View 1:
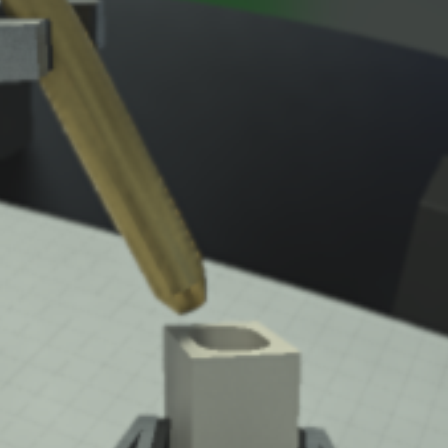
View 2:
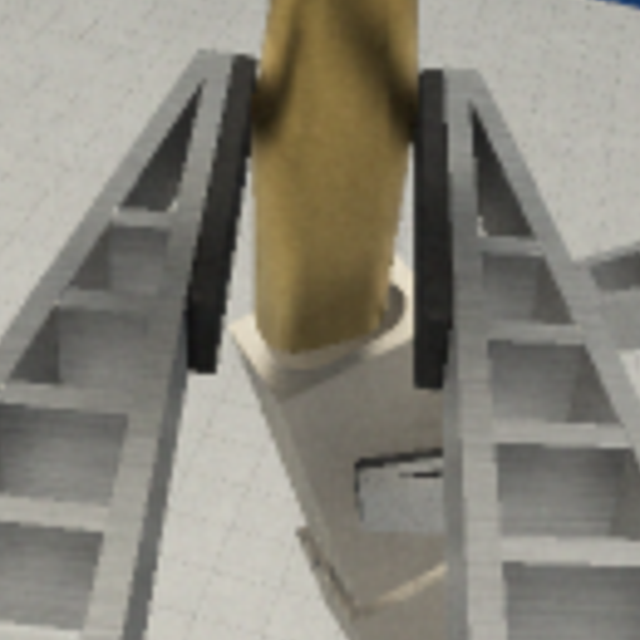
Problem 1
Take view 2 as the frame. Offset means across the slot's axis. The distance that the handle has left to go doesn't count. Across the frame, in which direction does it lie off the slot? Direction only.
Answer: left

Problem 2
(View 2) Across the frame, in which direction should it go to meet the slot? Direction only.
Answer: right

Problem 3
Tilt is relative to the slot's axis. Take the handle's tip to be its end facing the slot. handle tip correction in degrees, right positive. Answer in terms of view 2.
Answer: 9

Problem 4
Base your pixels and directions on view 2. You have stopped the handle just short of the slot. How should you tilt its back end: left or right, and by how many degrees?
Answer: Left, 9°

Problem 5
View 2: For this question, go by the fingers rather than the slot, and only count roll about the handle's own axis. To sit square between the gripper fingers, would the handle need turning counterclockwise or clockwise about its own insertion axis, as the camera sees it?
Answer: Clockwise

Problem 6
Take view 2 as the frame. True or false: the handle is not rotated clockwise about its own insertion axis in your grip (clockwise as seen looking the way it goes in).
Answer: True

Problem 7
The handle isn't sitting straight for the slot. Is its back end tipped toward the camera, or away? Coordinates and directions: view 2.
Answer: Toward

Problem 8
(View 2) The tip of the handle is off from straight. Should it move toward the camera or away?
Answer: toward

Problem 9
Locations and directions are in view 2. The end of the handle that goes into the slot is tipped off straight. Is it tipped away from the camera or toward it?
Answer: away

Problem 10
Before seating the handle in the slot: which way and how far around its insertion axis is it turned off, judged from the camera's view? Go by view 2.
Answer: clockwise 10°

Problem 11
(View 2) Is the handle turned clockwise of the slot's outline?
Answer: Yes.

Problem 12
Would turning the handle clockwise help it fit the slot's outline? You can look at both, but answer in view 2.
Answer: No.

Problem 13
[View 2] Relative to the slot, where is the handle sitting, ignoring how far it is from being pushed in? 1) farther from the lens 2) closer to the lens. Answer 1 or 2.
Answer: 2

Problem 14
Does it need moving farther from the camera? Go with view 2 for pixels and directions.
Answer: Yes.

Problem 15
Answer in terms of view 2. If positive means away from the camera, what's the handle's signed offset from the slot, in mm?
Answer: -5.0 mm
